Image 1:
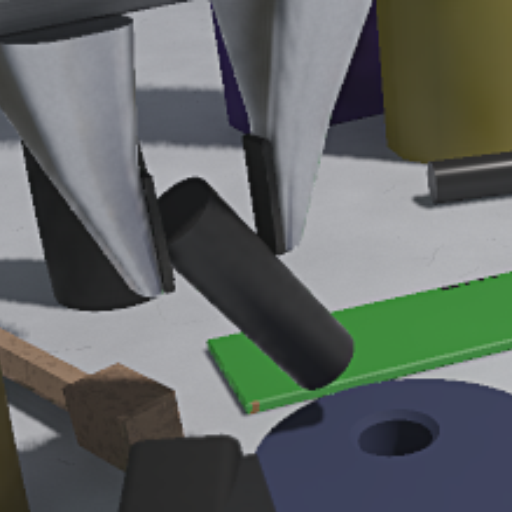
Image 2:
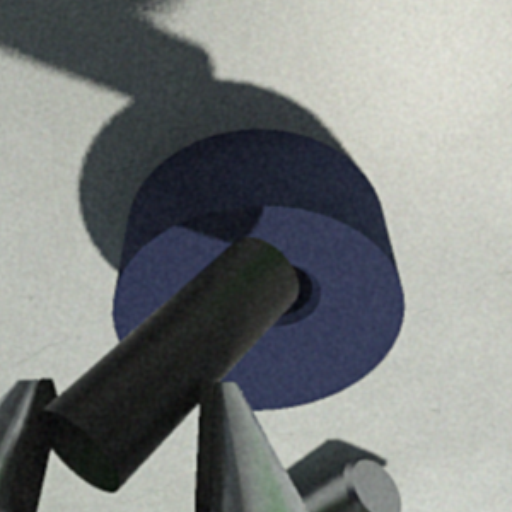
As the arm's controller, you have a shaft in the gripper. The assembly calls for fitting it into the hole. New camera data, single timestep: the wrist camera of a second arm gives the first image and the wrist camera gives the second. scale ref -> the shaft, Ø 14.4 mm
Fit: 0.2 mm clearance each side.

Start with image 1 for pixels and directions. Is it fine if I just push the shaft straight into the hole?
No. Tilt the shaft's back end 29° right and 20° to the far side, pivoting on its leading end. Shift the shaft 13 mm right and 11 mm to the near side. Then push it straight in.
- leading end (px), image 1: (323, 358)
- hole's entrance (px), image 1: (394, 432)
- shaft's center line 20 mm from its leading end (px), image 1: (262, 298)
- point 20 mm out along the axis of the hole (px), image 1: (387, 339)
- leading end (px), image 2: (261, 274)
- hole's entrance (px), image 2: (276, 296)
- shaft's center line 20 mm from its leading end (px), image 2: (190, 343)
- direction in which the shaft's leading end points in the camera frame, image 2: [0.56, -0.59, 0.58]
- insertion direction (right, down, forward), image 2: [0.00, -0.74, 0.67]
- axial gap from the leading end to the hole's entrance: 12 mm
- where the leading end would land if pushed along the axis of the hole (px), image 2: (260, 231)
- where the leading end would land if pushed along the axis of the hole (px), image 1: (329, 410)
